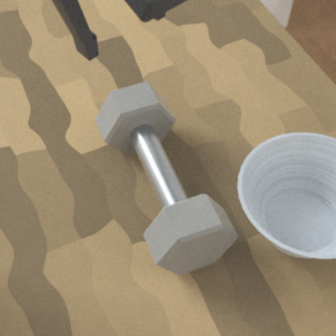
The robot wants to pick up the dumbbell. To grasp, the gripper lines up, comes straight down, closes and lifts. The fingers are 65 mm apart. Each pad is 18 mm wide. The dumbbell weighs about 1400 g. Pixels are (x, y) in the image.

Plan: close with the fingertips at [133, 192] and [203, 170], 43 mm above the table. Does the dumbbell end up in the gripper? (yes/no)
no
